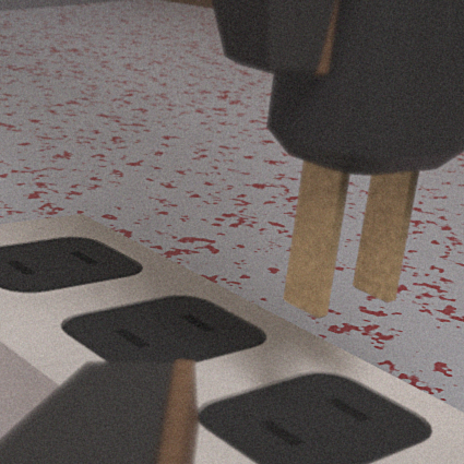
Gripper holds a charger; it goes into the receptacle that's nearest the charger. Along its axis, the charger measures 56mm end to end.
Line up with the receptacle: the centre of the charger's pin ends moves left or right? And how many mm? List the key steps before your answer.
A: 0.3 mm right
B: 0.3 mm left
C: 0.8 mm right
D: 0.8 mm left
Lower end at x=339, y=302, receptacle at x=315, y=420
Gap along the axis ≈ 16.9 mm
Pushed straight in, it lands at x=321, y=420
Its miss has a component of 6.3 px right
Scale that way ≈ 7.58 px/mm
Offset = 6.3 / 7.58 = 0.8 mm
Answer: D
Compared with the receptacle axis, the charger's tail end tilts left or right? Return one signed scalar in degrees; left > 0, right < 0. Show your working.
Lower end at x=339, y=302
30 mm back along its center line: x=379, y=66
If it were straight, that would be at x=375, y=65
The difference has a component of 3.3 px right
At about 8.54 px/mm, that's 3.3 / 8.54 = 0.4 mm
Its tail end leans asin(0.4 / 30) = 1° that way, so its lower end points left
Answer: -1
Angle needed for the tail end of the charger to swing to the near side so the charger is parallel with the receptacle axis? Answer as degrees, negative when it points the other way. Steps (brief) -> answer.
Lower end at x=339, y=302
30 mm back along its center line: x=379, y=66
If it were straight, that would be at x=375, y=65
The difference has a component of 0.4 px to the far side
At about 1.12 px/mm, that's 0.4 / 1.12 = 0.4 mm
Its tail end leans asin(0.4 / 30) = 1° that way, so its lower end points to the near side
Answer: 1
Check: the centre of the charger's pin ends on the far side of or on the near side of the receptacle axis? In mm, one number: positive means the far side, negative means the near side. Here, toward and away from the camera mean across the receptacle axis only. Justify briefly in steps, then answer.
Lower end at x=339, y=302, receptacle at x=315, y=420
Gap along the axis ≈ 16.9 mm
Pushed straight in, it lands at x=321, y=420
Its miss has a component of 1.3 px to the far side
Scale that way ≈ 3.51 px/mm
Offset = 1.3 / 3.51 = 0.4 mm
Answer: 0.4
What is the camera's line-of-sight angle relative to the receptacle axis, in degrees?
63
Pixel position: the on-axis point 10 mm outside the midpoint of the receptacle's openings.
x=325, y=352
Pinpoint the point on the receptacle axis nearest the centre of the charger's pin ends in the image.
x=333, y=302
